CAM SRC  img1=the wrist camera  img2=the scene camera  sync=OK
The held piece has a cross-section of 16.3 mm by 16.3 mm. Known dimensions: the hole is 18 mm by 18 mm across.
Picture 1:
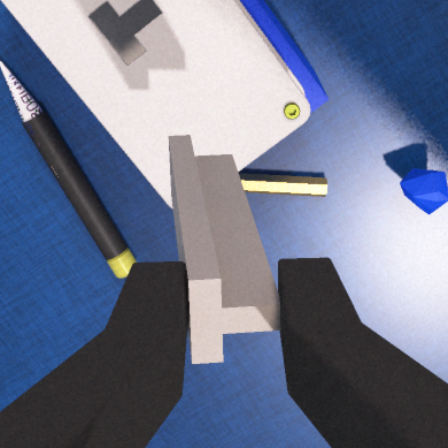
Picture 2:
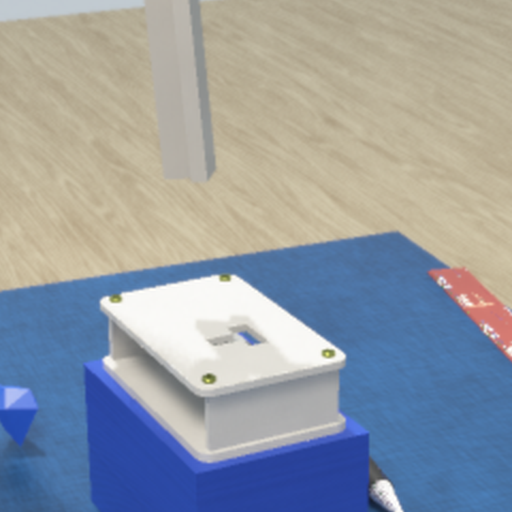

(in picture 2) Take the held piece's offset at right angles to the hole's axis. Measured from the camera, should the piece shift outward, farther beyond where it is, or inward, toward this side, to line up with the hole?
Inward

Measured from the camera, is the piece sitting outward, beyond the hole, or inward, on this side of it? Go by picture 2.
Outward

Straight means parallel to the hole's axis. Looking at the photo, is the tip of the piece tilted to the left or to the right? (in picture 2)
To the right.

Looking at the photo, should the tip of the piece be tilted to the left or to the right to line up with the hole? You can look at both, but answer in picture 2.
To the left.

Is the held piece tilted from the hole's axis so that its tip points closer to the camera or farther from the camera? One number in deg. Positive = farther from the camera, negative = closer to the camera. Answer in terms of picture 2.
-3.2

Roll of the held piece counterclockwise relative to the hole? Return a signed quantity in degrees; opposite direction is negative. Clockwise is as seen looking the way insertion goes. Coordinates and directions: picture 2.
-35.8

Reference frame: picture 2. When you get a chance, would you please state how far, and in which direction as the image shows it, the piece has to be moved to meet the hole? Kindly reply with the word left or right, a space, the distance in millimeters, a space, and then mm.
right 13.9 mm

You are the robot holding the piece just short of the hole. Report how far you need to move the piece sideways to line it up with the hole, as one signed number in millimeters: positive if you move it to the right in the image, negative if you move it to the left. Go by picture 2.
+13.9 mm
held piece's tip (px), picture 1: (201, 164)
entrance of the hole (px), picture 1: (131, 22)
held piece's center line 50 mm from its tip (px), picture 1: (216, 233)
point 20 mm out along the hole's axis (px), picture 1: (125, 32)
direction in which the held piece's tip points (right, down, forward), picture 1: [-0.10, -0.40, 0.91]
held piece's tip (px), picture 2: (188, 176)
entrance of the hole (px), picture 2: (233, 336)
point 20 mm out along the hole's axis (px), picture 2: (232, 281)
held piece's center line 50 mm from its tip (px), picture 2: (173, 31)
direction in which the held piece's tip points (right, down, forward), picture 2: [0.10, 0.94, 0.33]
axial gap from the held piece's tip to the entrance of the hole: 45.7 mm
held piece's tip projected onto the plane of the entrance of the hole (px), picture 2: (192, 300)
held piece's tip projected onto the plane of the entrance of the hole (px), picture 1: (204, 125)

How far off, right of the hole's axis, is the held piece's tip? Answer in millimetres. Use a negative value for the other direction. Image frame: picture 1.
20.9

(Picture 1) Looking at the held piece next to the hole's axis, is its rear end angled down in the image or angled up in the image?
down
